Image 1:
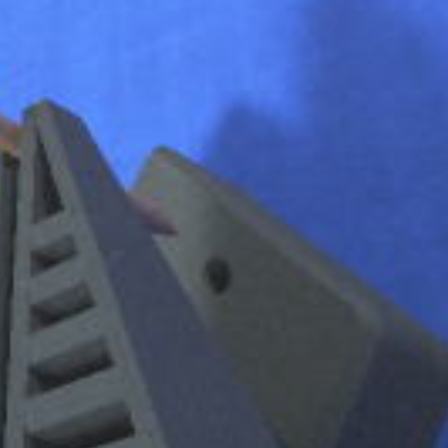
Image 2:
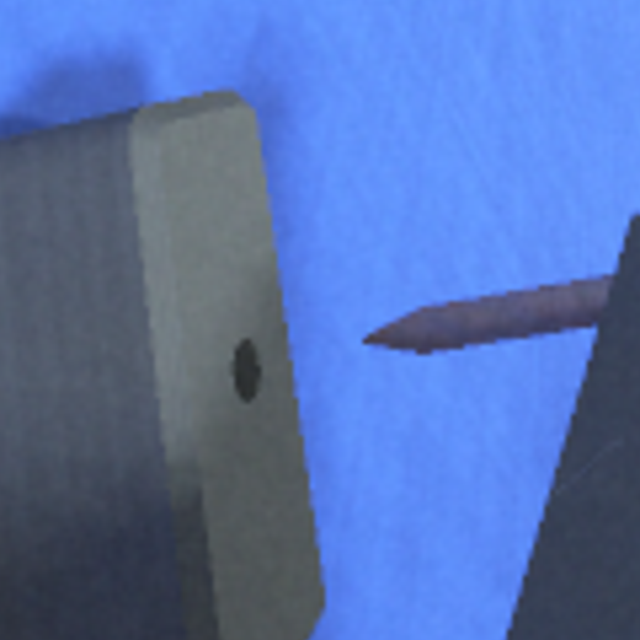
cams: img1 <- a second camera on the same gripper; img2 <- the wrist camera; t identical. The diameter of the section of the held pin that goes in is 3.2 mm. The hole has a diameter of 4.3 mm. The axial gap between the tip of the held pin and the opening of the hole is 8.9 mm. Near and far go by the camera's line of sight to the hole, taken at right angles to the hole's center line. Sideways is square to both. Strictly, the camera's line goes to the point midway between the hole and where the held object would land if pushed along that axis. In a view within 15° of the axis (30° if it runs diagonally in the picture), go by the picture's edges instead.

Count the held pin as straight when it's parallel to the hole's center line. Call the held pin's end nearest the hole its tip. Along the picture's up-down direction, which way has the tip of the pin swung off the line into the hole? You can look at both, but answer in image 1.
Downward
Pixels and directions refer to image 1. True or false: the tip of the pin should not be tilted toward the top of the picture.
False
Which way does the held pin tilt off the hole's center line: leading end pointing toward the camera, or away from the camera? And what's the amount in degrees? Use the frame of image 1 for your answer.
1.2 degrees away
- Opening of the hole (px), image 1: [216, 275]
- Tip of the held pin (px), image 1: [177, 234]
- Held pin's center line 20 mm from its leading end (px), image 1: [69, 170]
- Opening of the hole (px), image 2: [246, 370]
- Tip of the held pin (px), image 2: [363, 340]
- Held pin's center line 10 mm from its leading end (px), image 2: [486, 319]
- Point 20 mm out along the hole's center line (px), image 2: [489, 327]
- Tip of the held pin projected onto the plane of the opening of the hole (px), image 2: [259, 359]
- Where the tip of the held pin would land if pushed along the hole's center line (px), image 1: [223, 257]
